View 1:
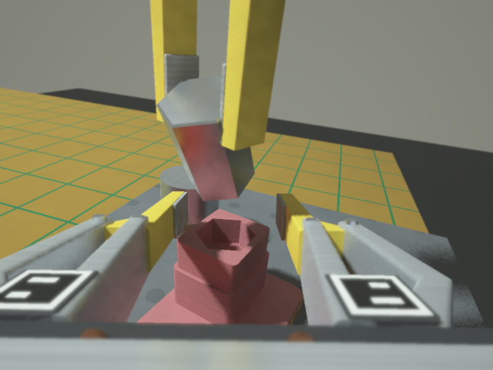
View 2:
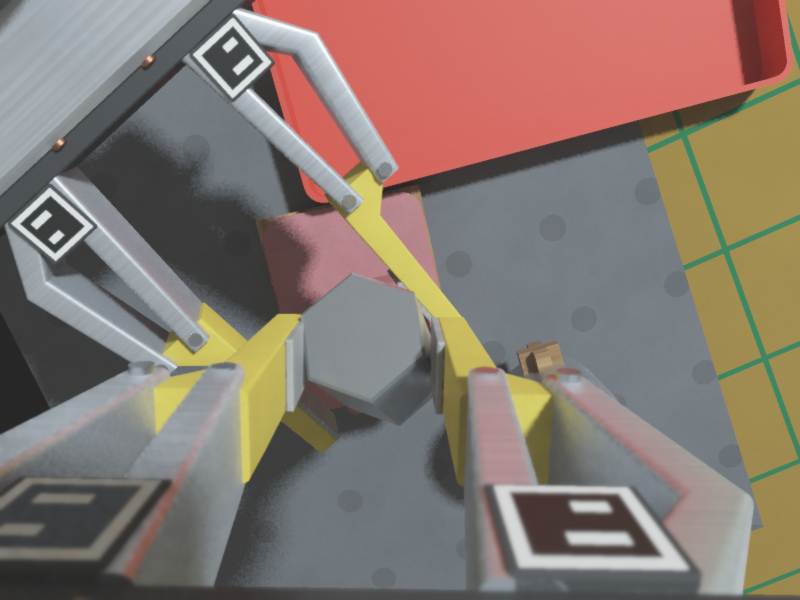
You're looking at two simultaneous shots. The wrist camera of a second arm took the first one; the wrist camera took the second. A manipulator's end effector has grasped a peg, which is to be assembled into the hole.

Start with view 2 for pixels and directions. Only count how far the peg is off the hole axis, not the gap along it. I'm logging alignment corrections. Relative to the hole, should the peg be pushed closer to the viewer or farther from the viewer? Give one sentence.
It should be pushed farther from the viewer.
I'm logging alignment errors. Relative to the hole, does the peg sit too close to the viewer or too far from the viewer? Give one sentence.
It sits too close to the viewer.
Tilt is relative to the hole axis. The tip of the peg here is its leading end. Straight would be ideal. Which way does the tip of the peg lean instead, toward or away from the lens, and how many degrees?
Away from the lens, 28°
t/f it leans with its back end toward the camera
true
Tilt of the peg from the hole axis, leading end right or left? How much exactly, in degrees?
Right, 10°
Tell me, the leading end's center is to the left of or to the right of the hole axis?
Right
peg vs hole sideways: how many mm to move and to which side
2.7 mm, left
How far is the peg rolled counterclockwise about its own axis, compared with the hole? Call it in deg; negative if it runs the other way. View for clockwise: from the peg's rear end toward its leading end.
-1
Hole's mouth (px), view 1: (225, 233)
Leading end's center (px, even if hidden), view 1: (222, 177)
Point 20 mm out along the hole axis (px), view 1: (227, 204)
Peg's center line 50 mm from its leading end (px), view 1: (198, 100)
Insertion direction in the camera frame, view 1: [-0.09, 0.90, 0.43]
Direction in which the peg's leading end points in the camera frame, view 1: [0.13, 0.61, 0.78]
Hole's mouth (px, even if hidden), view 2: (385, 353)
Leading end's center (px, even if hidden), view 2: (391, 373)
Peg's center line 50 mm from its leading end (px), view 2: (361, 335)
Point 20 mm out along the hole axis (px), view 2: (383, 368)
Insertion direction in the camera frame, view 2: [0.00, -0.18, 0.98]
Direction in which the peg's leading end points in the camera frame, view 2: [0.14, 0.31, 0.94]
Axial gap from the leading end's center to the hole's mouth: 36.4 mm
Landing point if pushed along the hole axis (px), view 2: (392, 345)
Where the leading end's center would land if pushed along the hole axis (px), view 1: (218, 233)
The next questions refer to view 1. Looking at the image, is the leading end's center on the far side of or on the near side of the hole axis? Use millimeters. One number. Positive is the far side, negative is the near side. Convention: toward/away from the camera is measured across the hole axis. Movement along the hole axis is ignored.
-0.2
